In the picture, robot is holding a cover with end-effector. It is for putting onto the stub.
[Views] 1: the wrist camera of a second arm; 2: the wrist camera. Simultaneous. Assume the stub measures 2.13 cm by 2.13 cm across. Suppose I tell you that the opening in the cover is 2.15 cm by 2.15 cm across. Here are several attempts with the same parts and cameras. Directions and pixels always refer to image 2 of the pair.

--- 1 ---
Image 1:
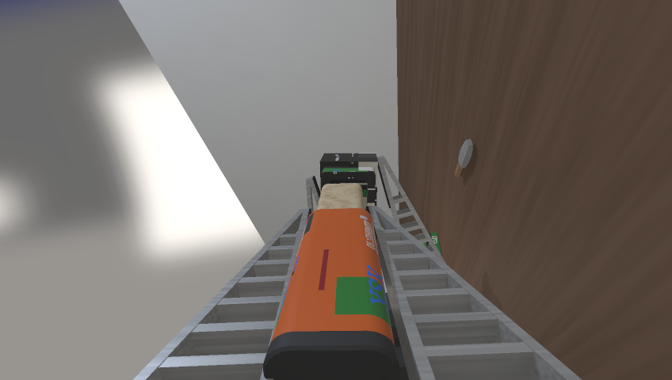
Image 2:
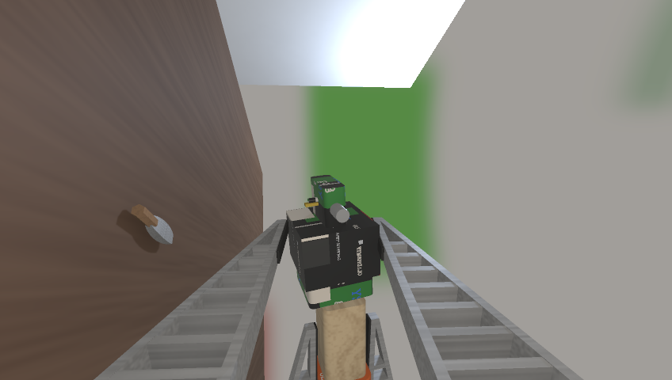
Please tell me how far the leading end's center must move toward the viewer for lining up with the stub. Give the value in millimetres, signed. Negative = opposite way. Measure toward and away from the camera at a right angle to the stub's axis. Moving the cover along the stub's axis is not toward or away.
-0.7
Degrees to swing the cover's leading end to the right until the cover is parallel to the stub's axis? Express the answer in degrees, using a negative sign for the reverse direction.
-1.7
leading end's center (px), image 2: [333, 285]
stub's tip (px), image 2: [339, 295]

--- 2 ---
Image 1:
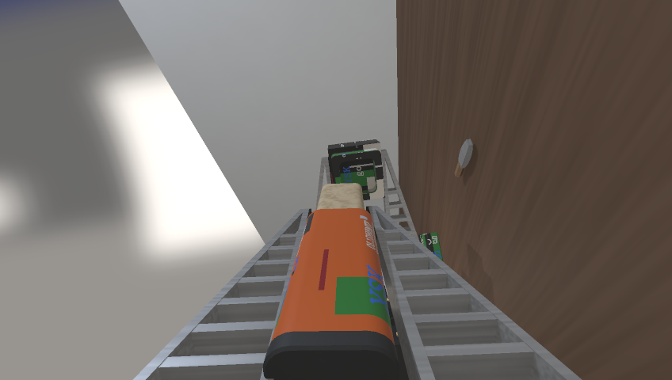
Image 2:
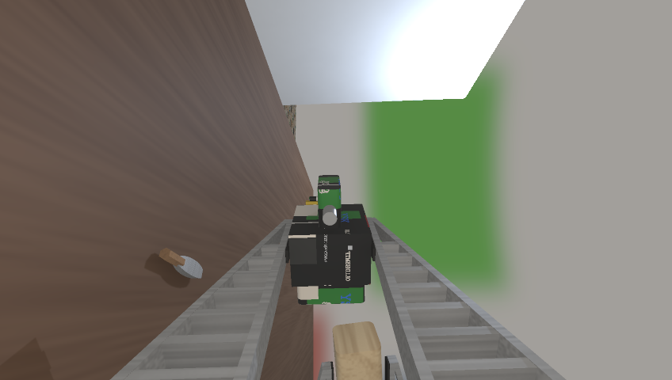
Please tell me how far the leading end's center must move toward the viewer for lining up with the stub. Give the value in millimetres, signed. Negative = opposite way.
5.2
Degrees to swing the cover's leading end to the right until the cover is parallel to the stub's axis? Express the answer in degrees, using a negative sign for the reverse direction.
3.1
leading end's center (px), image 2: [331, 285]
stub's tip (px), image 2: [355, 336]

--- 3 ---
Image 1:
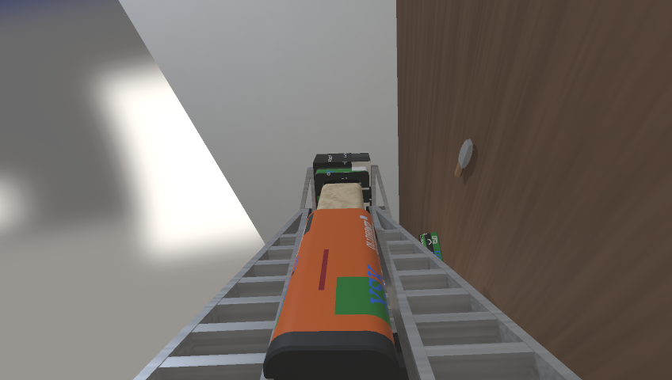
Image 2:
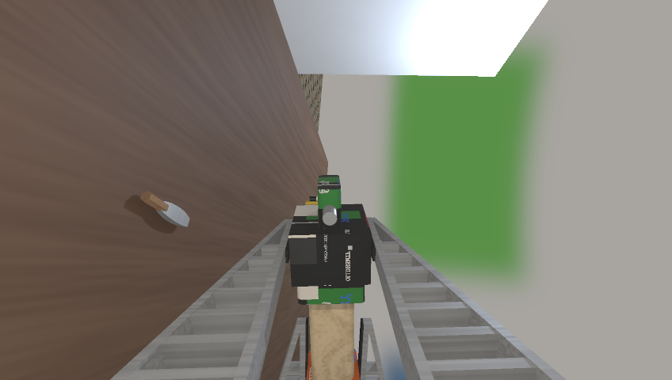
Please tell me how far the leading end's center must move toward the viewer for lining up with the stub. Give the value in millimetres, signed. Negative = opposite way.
0.0
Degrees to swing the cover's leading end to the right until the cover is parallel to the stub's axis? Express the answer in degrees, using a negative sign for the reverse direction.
0.0
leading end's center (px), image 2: [331, 285]
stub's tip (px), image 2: [331, 295]

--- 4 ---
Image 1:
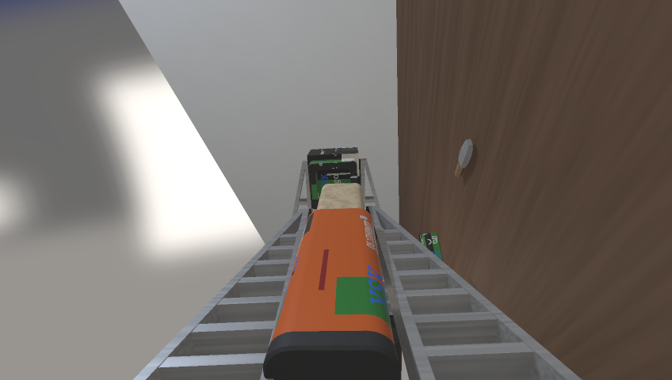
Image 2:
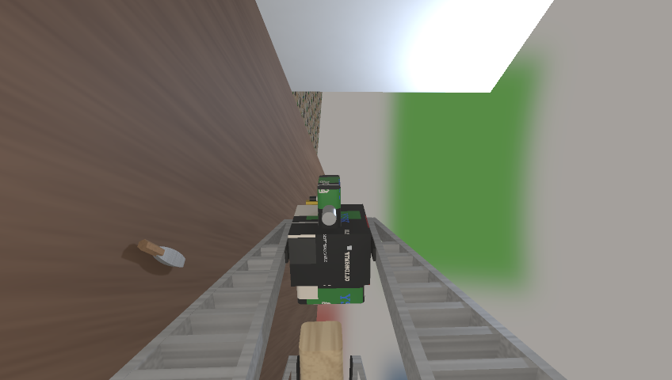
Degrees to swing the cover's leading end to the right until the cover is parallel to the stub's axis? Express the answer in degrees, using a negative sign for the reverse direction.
0.4
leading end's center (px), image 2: [331, 285]
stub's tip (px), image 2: [321, 335]

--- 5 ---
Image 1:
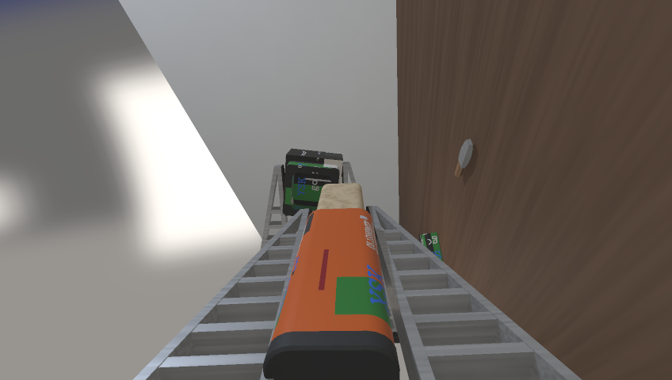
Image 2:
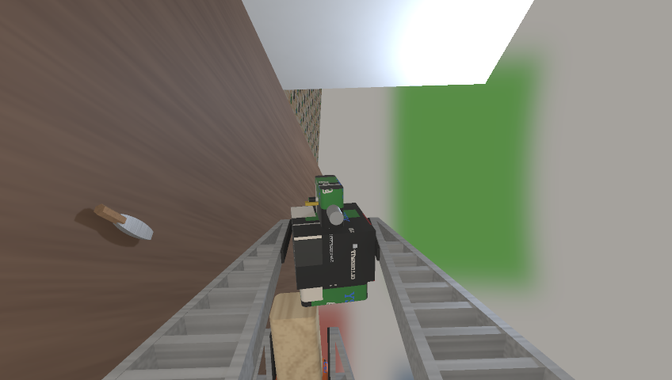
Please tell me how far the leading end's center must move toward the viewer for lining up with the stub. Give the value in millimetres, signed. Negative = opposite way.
1.8
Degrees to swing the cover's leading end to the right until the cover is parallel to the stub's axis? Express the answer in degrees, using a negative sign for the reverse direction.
2.1
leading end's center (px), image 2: [330, 285]
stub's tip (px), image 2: [294, 304]
